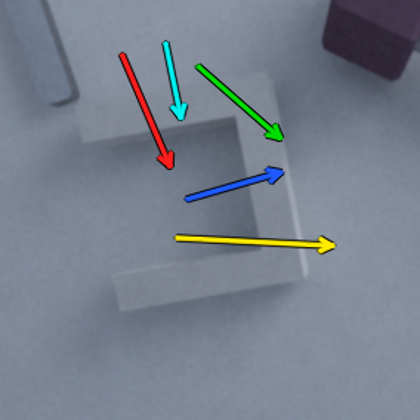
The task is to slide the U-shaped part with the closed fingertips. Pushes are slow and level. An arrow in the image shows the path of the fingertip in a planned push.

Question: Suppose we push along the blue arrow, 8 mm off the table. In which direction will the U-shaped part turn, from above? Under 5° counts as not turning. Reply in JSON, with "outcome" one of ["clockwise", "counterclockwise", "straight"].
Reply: {"outcome": "straight"}
